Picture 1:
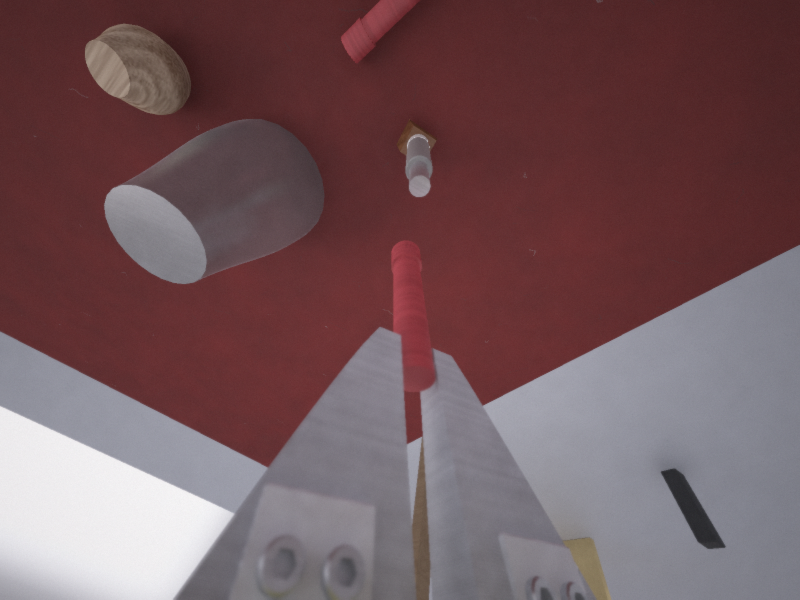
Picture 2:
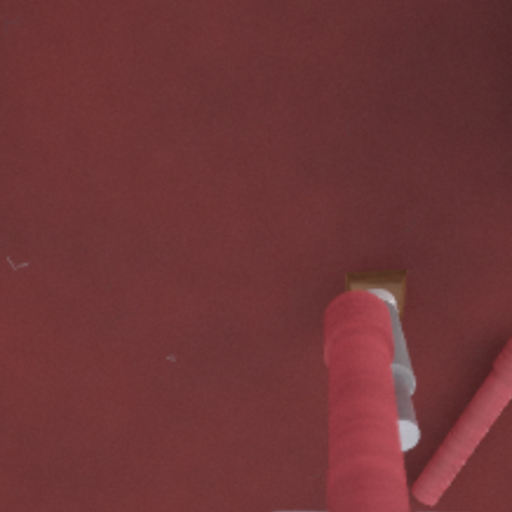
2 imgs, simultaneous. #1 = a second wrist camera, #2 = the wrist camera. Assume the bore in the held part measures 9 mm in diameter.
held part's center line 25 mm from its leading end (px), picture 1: (407, 282)
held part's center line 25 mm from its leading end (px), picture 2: (361, 389)
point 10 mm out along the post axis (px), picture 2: (405, 462)
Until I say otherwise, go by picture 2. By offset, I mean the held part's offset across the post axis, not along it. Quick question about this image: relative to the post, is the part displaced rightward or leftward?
It's displaced leftward.
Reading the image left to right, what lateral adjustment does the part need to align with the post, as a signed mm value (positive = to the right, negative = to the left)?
+5 mm
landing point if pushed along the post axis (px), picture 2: (357, 318)
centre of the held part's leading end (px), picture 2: (357, 319)
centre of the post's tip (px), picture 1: (419, 186)
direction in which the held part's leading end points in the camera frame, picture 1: [0.01, -0.59, 0.80]
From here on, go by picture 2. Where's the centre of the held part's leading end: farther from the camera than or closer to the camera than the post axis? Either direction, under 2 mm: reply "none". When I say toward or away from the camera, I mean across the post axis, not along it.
closer
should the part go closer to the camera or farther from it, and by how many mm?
farther from the camera, 31 mm
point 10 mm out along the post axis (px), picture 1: (419, 195)
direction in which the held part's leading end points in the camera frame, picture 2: [0.01, -0.59, 0.80]
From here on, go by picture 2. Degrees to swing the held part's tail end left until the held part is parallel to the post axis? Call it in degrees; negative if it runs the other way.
-2.2
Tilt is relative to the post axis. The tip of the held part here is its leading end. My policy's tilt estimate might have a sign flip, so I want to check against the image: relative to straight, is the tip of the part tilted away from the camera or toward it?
The tip is tilted toward the camera.
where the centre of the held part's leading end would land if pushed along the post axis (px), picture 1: (405, 252)
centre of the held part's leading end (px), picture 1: (405, 253)
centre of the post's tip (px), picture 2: (400, 436)
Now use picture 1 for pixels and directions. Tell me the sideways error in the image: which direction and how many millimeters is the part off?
Left, 6 mm
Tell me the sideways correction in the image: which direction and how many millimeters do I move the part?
Right, 6 mm
